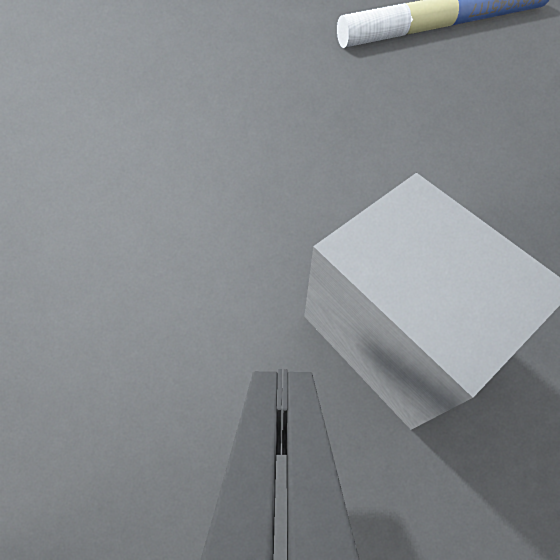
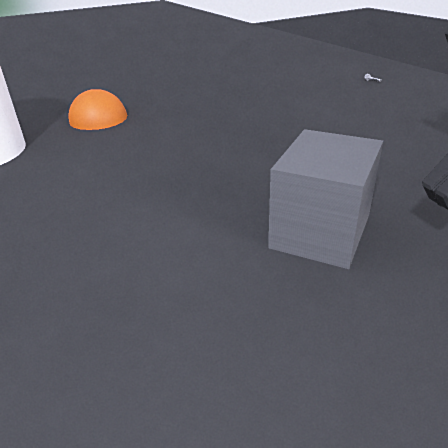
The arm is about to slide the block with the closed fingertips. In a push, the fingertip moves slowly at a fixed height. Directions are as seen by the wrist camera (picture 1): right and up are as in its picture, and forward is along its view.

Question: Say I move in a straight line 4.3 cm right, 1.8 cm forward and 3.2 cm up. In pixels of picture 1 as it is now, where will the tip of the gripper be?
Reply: [425, 267]

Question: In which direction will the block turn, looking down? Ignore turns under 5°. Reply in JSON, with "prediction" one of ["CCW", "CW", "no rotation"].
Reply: {"prediction": "CW"}

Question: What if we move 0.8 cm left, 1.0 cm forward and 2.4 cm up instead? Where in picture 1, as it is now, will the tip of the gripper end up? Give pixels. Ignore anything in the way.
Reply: [251, 292]
